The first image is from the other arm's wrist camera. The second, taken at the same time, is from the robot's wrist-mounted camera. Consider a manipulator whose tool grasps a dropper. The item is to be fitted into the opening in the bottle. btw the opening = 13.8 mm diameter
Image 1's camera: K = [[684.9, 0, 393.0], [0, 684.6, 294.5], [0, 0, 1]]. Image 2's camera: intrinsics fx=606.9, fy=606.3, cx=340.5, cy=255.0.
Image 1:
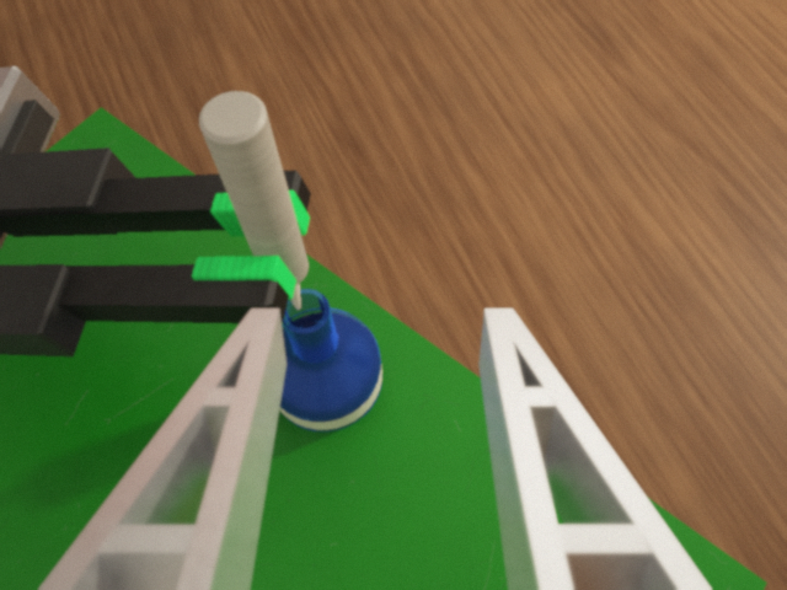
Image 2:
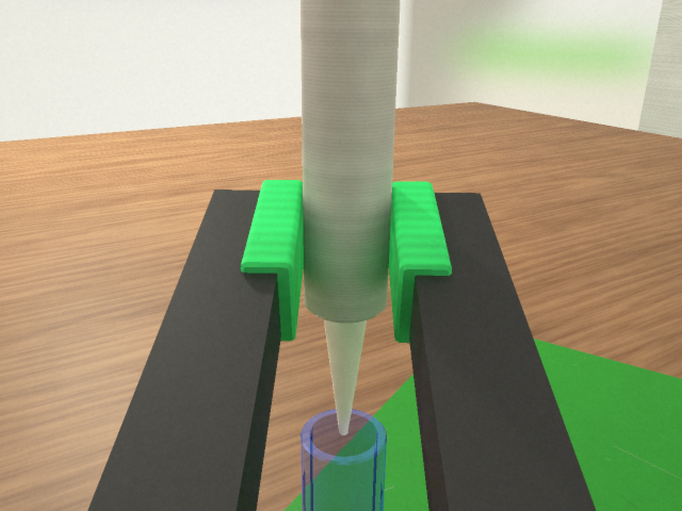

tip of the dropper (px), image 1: (298, 307)
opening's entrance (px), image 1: (304, 310)
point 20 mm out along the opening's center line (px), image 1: (296, 284)
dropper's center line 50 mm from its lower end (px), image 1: (272, 232)
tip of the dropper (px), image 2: (343, 432)
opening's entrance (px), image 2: (343, 433)
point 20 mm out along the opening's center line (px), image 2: (345, 347)
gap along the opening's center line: 2 mm
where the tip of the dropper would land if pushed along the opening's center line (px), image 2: (343, 440)
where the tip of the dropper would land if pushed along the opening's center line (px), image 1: (299, 309)

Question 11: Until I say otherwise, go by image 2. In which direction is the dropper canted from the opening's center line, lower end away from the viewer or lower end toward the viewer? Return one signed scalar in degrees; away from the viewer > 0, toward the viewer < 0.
0.1

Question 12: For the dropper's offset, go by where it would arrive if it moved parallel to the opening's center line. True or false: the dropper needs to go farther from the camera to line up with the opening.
True
